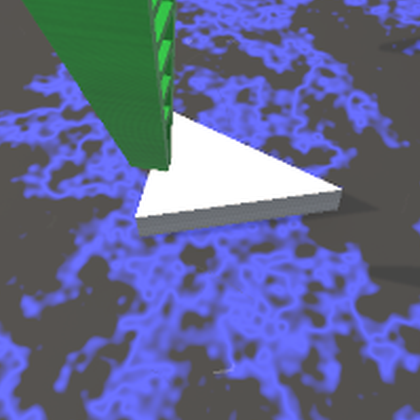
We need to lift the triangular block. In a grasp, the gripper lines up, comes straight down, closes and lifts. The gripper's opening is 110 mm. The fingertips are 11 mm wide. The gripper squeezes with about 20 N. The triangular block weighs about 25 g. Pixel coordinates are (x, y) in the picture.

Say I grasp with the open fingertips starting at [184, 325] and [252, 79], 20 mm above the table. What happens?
A finger catches its edge, and pushes it aside.
